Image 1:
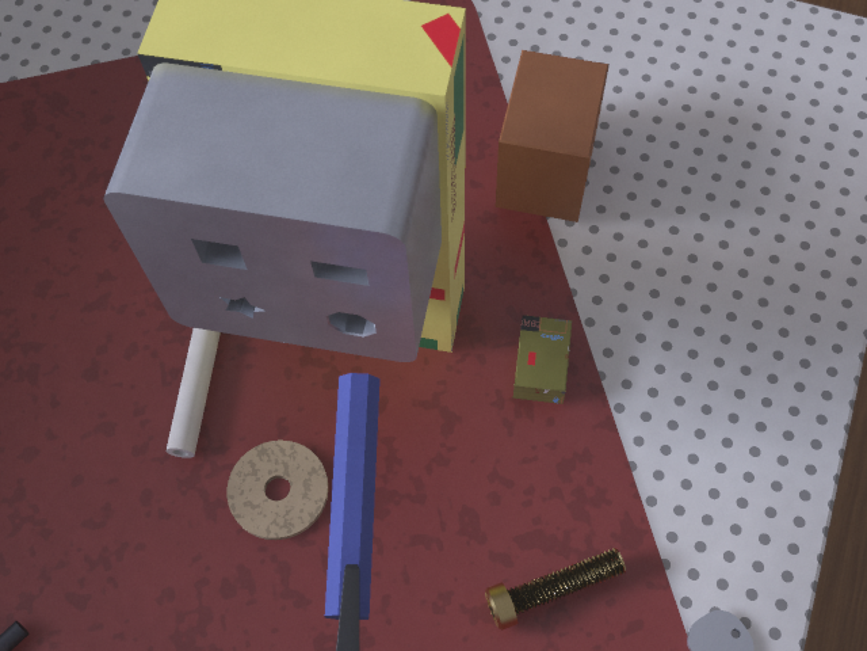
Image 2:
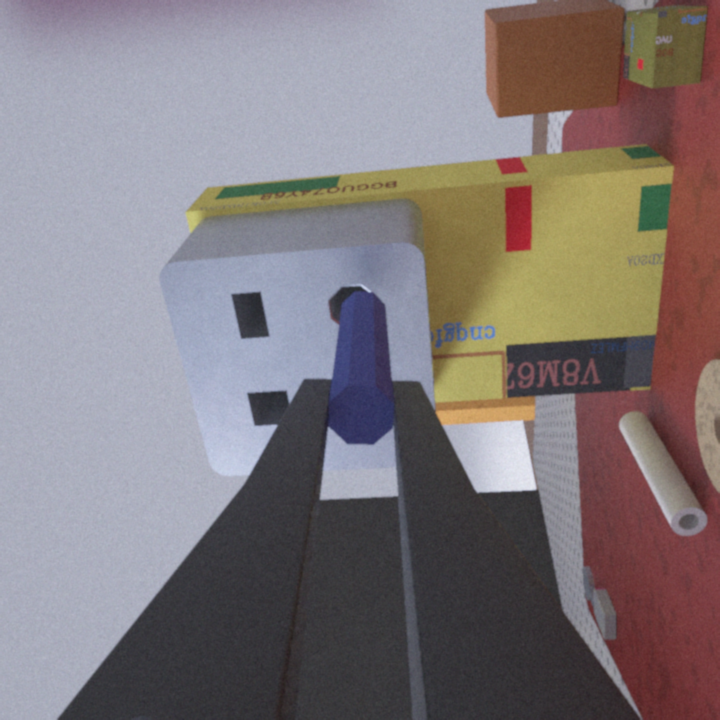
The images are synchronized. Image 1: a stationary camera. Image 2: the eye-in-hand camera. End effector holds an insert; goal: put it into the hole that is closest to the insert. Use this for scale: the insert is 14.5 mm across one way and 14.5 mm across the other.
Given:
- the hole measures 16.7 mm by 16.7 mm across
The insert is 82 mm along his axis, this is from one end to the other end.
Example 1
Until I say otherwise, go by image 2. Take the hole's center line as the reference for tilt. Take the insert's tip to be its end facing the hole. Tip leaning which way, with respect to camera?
Away from the camera.

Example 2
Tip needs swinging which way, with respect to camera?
Toward the camera.

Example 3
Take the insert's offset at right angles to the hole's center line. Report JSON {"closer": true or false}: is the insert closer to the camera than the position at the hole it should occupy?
{"closer": true}

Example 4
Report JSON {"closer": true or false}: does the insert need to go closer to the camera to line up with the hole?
{"closer": false}

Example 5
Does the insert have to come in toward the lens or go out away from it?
out

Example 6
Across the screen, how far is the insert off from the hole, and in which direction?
4 mm to the right

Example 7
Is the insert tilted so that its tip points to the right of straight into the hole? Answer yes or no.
no

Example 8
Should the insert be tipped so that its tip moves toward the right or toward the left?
Its tip should move toward the right.
